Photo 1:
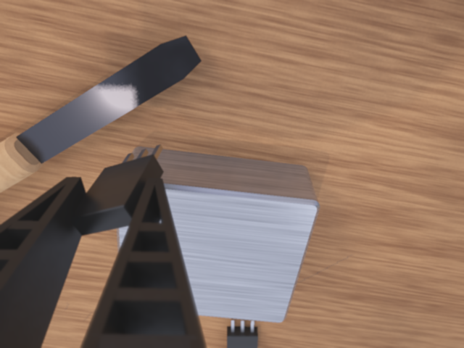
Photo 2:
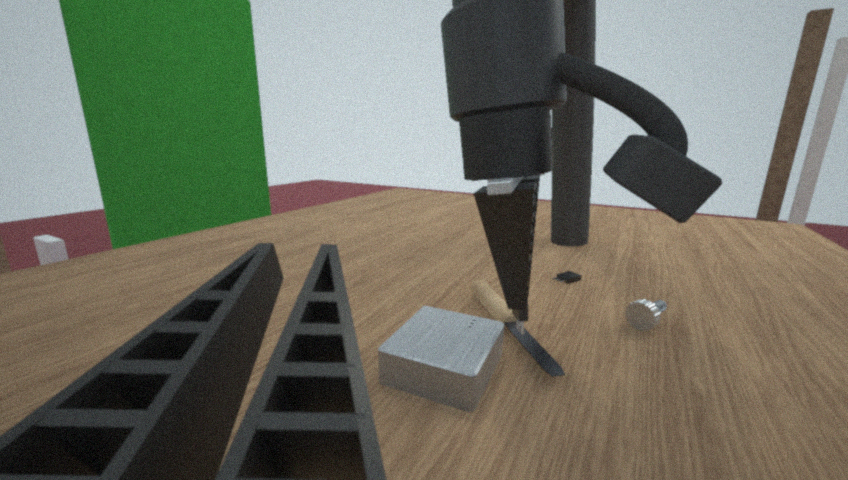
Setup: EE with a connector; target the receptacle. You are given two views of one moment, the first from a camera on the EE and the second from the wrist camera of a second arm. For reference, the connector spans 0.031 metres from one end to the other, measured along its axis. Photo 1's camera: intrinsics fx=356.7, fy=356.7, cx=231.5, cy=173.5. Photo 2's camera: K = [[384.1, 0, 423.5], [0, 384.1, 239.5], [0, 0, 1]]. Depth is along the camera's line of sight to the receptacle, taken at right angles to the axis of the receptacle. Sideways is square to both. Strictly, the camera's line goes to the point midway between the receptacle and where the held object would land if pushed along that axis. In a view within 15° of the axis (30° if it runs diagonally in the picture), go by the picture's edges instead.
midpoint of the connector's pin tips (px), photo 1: (145, 151)
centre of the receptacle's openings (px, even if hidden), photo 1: (150, 232)
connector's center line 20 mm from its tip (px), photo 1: (119, 192)
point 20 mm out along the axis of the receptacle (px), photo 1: (136, 275)
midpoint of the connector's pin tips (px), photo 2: (520, 331)
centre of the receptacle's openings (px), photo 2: (472, 323)
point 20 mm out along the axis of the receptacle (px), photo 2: (473, 296)
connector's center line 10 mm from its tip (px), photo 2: (519, 316)
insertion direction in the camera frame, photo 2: [-0.01, 0.96, 0.27]
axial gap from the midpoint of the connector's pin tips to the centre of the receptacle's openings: 1.0 mm
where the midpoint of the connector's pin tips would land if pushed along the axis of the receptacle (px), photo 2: (519, 332)
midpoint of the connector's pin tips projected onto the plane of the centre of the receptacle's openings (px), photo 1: (146, 149)
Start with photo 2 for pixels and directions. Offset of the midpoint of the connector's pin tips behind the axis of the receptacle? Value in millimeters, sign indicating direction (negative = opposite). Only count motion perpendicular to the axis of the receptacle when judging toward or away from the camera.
-6.0
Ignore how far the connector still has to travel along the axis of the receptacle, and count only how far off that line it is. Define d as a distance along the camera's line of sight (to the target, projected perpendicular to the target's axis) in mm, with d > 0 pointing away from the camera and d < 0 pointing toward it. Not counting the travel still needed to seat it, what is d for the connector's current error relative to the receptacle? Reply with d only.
-6.0
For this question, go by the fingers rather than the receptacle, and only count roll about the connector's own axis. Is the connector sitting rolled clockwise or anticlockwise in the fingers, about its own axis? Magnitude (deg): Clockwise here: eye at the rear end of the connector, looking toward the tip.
22° anticlockwise
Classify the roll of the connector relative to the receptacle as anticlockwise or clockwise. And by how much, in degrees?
28° anticlockwise
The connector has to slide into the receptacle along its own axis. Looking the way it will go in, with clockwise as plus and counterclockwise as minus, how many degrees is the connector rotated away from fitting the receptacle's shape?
-28°
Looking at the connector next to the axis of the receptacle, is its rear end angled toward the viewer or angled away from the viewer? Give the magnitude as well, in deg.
7° away
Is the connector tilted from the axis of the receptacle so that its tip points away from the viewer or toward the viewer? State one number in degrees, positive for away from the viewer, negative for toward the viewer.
-7
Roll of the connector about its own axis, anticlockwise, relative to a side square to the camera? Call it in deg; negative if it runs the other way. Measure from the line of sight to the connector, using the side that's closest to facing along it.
17
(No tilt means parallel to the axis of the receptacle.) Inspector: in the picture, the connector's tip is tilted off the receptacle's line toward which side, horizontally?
Right
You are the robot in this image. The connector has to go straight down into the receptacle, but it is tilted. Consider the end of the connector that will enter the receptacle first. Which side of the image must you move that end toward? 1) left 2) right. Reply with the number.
1
